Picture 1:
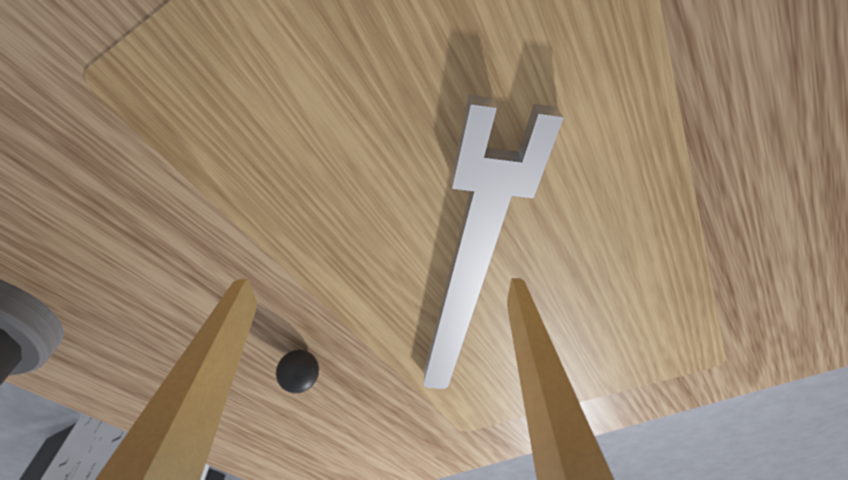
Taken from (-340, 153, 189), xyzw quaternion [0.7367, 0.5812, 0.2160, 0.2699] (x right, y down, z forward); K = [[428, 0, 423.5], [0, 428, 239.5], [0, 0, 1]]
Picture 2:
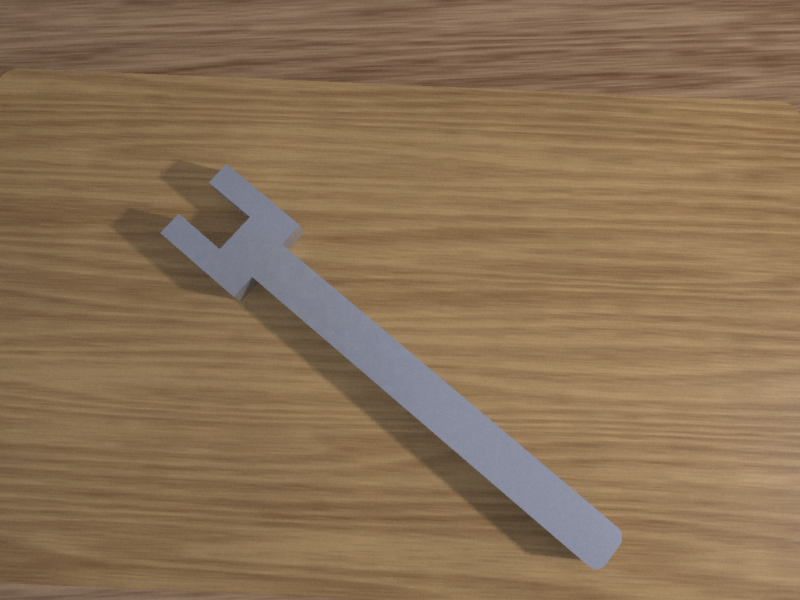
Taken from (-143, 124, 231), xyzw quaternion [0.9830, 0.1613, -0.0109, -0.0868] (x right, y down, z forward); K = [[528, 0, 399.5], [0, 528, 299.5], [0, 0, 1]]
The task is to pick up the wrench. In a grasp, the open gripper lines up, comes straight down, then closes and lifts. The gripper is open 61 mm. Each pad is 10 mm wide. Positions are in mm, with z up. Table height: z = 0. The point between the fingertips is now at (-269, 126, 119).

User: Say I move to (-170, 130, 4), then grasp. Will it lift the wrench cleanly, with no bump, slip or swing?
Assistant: Yes
